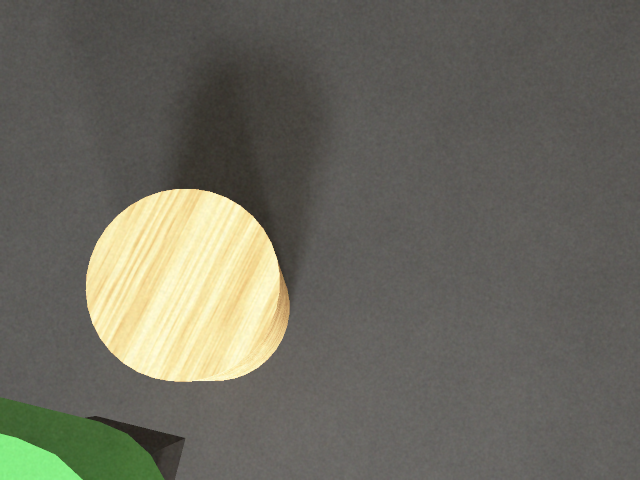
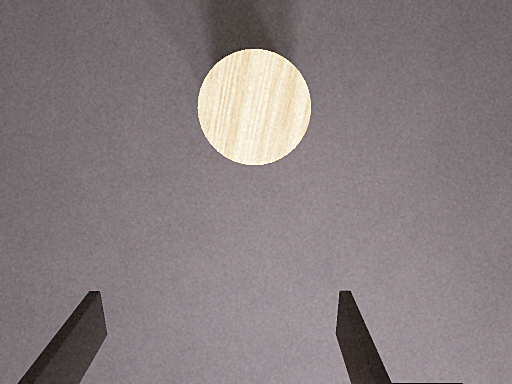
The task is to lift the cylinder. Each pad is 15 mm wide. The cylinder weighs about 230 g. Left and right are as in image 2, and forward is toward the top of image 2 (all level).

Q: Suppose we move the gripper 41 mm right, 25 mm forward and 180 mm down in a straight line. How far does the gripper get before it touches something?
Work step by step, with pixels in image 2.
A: Path of the gripper's tip: [221, 311] to [295, 131]
Height above the table: 232 mm to 52 mm
After 138 mm, a finger hits the cylinder at [233, 141].
Answer: About 138 mm
